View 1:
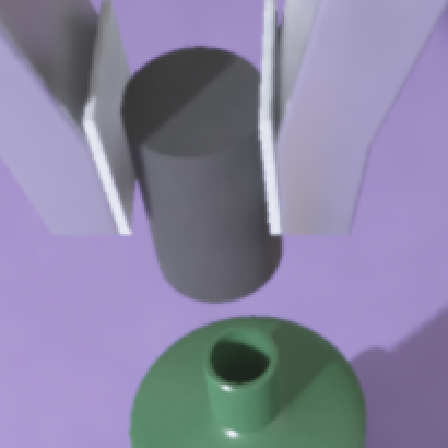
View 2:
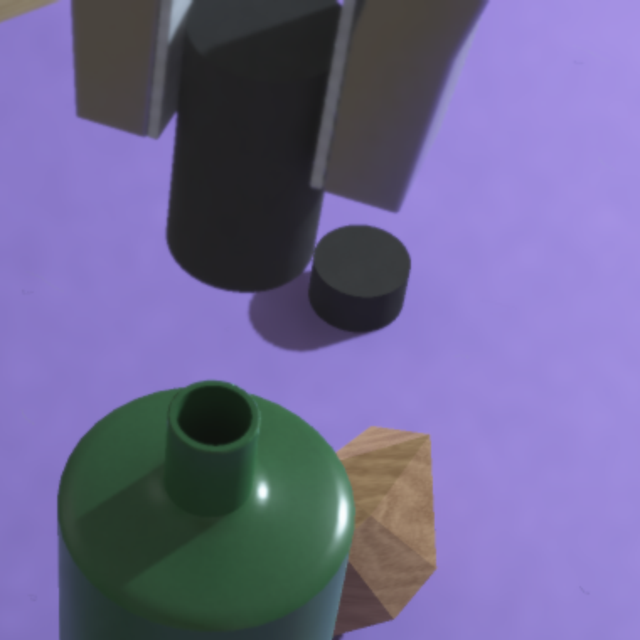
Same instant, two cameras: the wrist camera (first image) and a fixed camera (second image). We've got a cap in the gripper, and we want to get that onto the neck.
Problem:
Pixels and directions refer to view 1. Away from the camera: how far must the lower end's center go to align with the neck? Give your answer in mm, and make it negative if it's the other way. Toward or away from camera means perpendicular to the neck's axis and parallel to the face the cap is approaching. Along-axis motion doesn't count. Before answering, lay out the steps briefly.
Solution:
View 1: lower end at (220, 250), neck at (240, 356)
View 2: lower end at (240, 239), neck at (214, 415)
Let g be the gap along the axis, d the offset away from view 1's camera, and s the offset to the right in view 1
s ≈ -0.9 mm
In view 1 it looks 13.9 mm out along the axis: 0.51 g + 0.86 d = 13.9
In view 2 it looks 19.5 mm out along the axis: 0.61 g - 0.79 d + 0.09 s = 19.5
Solving: g = 30.0 mm, d = -1.6 mm
So: 1.6
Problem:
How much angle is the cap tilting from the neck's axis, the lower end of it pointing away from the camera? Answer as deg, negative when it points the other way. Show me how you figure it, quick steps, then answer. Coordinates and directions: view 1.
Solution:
Lower end at (220, 250)
30 mm back along its center line: (193, 99)
If it were straight, that would be at (199, 93)
The difference has a component of 5.5 px towards the camera
At about 6.52 px/mm, that's 5.5 / 6.52 = 0.8 mm
Its tail end leans asin(0.8 / 30) = 2° that way, so its lower end points away from the camera
So: 2
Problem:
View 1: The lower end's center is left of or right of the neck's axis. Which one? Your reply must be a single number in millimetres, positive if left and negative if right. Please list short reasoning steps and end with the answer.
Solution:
Lower end at (220, 250), neck at (240, 356)
Gap along the axis ≈ 30.0 mm
Pushed straight on, it lands at (236, 367)
Its miss has a component of 5.8 px left
Scale that way ≈ 6.67 px/mm
Offset = 5.8 / 6.67 = 0.9 mm
So: 0.9
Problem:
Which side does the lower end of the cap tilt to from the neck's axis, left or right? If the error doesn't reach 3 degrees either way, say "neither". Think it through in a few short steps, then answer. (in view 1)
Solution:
Lower end at (220, 250)
30 mm back along its center line: (193, 99)
If it were straight, that would be at (199, 93)
The difference has a component of 6.6 px left
At about 9.05 px/mm, that's 6.6 / 9.05 = 0.7 mm
Its tail end leans asin(0.7 / 30) = 1° that way, so its lower end points right
So: neither
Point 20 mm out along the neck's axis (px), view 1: (231, 282)
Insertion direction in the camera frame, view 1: [0.00, 0.65, 0.76]
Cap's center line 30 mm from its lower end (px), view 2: (269, 26)
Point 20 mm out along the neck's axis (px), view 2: (223, 308)
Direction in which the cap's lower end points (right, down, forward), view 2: [-0.05, 0.63, 0.78]
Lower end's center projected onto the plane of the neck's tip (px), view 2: (223, 406)
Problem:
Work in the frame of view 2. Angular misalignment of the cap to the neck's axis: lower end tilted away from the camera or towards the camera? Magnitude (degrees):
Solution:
Towards, 1 degree
